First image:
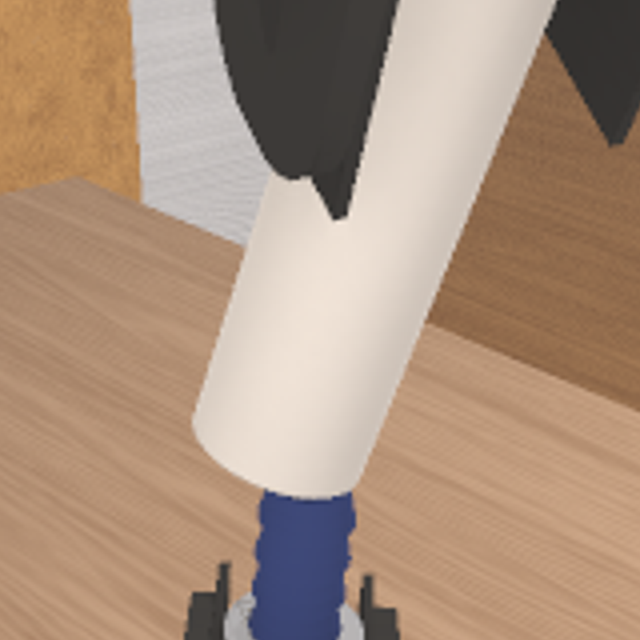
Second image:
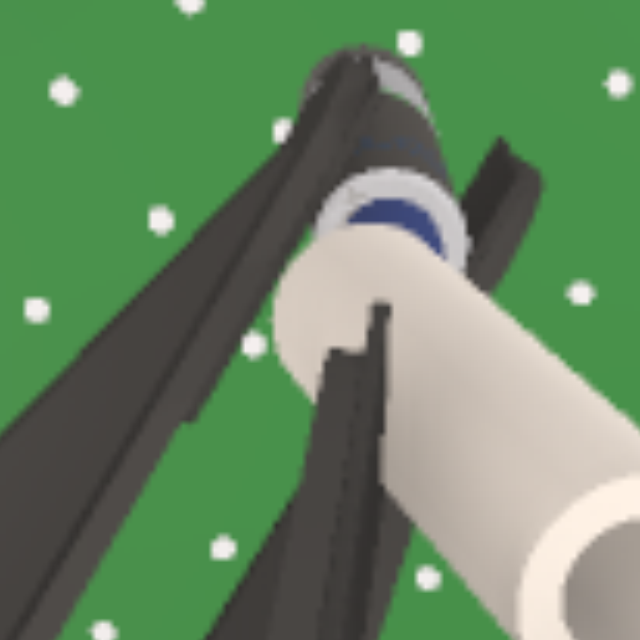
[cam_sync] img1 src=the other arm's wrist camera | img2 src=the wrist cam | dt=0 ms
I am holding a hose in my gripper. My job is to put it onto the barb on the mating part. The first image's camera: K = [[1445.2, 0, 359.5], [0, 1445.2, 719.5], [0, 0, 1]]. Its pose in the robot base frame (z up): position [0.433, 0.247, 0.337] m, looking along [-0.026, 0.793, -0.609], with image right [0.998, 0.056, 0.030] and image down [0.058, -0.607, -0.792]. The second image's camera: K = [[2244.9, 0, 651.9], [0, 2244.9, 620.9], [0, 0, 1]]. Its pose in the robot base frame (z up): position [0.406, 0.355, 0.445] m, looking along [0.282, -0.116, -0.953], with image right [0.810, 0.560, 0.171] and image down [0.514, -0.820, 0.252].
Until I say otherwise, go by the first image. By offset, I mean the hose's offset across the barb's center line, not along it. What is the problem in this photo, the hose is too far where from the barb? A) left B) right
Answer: A
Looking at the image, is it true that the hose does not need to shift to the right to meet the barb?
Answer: No
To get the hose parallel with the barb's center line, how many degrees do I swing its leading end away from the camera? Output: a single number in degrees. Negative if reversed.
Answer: 7
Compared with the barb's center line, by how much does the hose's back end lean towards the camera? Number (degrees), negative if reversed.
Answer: -7
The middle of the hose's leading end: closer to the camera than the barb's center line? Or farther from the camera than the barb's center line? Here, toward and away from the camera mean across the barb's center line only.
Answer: closer
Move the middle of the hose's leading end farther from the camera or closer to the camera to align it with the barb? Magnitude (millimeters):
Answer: 1 mm farther
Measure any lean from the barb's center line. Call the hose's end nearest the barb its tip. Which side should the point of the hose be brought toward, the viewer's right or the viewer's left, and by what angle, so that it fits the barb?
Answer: The viewer's right, 13°
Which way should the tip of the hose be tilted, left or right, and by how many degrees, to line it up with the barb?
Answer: Right, 13 degrees
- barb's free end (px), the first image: (310, 479)
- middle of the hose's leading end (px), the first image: (276, 448)
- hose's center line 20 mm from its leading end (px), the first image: (369, 194)
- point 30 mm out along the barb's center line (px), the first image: (353, 86)
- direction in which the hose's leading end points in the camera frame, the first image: [-0.34, 0.72, 0.60]
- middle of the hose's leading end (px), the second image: (362, 313)
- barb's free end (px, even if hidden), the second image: (403, 305)
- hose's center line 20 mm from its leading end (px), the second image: (458, 411)
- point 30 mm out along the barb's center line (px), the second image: (433, 453)
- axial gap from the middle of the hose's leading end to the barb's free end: 3 mm
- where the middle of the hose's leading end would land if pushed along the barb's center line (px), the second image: (360, 299)
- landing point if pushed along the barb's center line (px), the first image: (273, 485)
